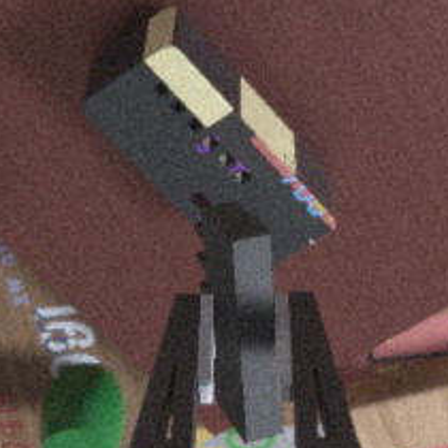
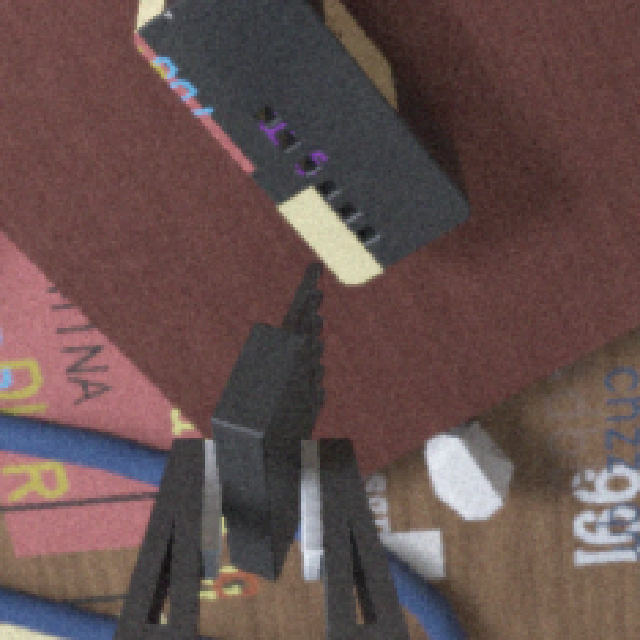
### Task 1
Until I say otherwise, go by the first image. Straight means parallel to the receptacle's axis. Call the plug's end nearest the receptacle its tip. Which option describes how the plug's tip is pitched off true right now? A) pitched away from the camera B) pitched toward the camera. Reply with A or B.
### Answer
A
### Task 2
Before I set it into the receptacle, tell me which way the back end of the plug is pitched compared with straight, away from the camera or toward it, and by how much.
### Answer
Toward the camera by 18°
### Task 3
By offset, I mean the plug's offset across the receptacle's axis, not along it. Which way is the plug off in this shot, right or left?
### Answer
It's off to the right.
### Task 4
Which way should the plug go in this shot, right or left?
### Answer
It should go left.
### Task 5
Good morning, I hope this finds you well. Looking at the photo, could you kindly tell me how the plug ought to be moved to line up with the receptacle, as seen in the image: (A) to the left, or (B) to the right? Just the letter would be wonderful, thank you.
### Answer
A
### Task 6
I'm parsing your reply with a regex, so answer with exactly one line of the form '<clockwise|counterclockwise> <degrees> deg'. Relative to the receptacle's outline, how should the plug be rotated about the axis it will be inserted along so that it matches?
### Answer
counterclockwise 37 deg
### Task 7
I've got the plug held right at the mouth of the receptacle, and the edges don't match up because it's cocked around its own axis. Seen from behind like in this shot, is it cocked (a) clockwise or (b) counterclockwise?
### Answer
a
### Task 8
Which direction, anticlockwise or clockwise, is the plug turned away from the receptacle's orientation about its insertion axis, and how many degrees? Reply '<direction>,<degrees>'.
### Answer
clockwise,37
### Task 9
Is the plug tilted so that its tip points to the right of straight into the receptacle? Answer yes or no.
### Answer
no
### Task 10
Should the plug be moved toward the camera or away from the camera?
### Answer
toward the camera
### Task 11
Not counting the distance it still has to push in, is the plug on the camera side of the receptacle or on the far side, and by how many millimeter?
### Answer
On the far side, 1.0 mm.
